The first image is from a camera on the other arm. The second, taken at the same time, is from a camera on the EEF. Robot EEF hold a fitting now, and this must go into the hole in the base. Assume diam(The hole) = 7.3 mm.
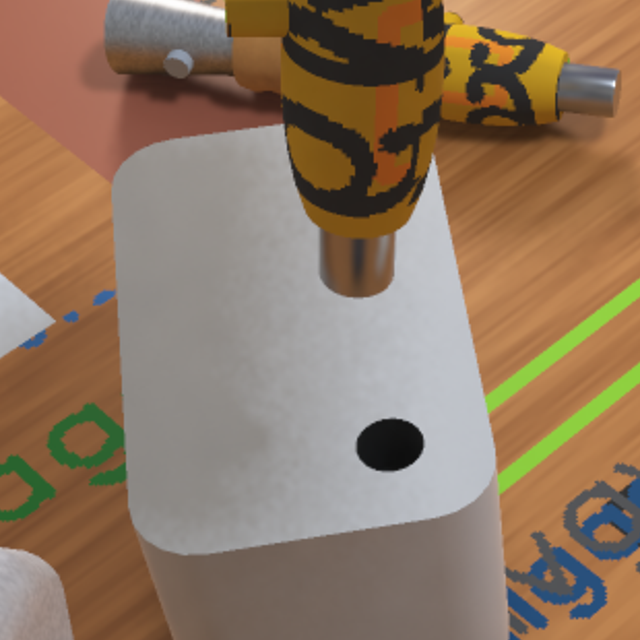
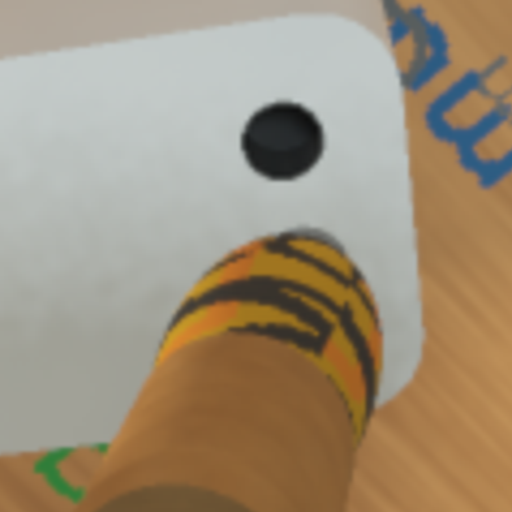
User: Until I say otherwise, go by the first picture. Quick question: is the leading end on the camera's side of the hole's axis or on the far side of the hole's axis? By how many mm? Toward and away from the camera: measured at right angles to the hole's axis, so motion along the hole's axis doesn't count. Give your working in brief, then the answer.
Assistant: The first picture: leading end at (356, 275), hole at (390, 444)
The second picture: leading end at (304, 271), hole at (282, 141)
Let g be the gap along the axis, d the offset away from the first picture's camera, and s the offset to the right in the first picture
s ≈ -0.7 mm
In the first picture it looks 16.1 mm out along the axis: 0.63 g + 0.77 d = 16.1
In the second picture it looks 1.2 mm across the axis (right is positive): -1.0 d - 0.07 s = 1.2
Solving: g = 27.0 mm, d = -1.2 mm
So: camera's side, 1.2 mm

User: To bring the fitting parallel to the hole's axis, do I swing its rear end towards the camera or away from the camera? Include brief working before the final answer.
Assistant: Leading end at (356, 275)
20 mm back along its center line: (362, 91)
If it were straight, that would be at (330, 109)
The difference has a component of 16.9 px away from the camera
At about 7.78 px/mm, that's 16.9 / 7.78 = 2.2 mm
Its rear end leans asin(2.2 / 20) = 6° that way, so its leading end points towards the camera
So: towards

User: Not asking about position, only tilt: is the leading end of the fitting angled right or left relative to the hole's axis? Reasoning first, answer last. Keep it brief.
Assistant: Leading end at (356, 275)
20 mm back along its center line: (362, 91)
If it were straight, that would be at (330, 109)
The difference has a component of 34.1 px right
At about 11.78 px/mm, that's 34.1 / 11.78 = 2.9 mm
Its rear end leans asin(2.9 / 20) = 8° that way, so its leading end points left
So: left
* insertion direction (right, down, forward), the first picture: [0.01, 0.60, 0.80]
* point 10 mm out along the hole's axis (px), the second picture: (284, 183)
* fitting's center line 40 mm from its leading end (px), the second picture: (230, 476)
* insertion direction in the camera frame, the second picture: [0.09, -0.50, 0.86]
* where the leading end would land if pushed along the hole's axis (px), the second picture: (297, 148)
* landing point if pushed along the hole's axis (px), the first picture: (384, 454)

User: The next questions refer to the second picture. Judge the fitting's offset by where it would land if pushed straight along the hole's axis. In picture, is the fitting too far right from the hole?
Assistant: Yes
